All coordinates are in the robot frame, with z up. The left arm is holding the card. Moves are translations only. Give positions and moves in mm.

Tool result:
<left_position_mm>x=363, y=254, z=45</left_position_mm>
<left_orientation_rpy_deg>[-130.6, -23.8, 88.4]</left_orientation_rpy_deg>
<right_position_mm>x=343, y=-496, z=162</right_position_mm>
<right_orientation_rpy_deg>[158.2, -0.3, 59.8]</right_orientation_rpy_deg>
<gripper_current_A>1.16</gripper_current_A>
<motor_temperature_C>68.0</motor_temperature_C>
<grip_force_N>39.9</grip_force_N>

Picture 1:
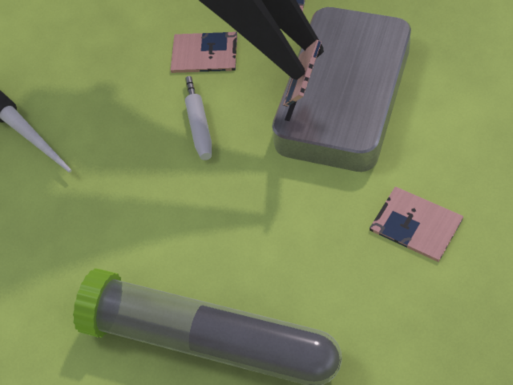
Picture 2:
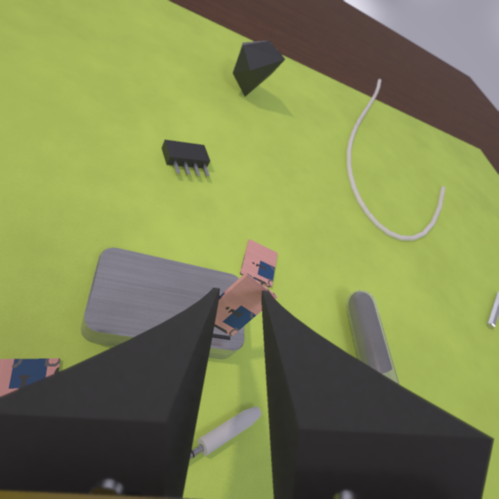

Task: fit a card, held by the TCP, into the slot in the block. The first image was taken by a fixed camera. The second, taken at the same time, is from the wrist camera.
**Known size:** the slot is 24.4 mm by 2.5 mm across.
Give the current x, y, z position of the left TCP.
x=363, y=254, z=45

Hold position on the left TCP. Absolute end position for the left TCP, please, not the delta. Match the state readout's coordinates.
x=363, y=254, z=45

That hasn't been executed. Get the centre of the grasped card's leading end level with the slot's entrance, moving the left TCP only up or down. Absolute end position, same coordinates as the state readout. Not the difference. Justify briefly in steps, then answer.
Now at x=363, y=254, z=45
Move by x=0, y=0, z=-12
x: 363 + 0 = 363
y: 254 + 0 = 254
z: 45 - 12 = 33
Answer: x=363, y=254, z=33
